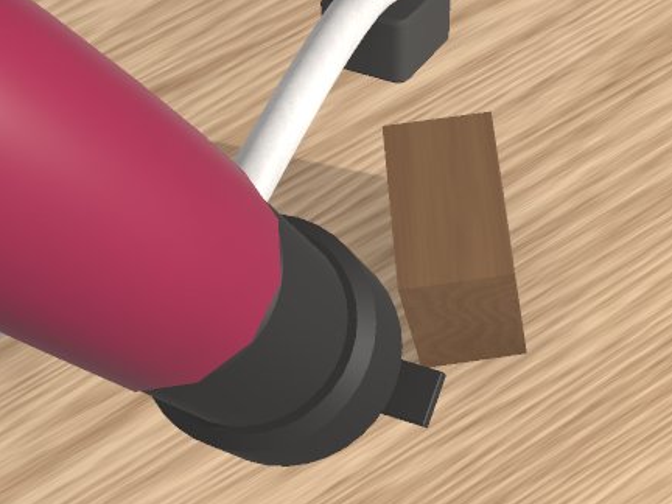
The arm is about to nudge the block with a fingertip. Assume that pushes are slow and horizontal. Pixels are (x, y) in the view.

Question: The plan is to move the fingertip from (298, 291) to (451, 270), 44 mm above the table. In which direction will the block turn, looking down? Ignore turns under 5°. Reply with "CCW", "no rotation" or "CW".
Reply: CCW
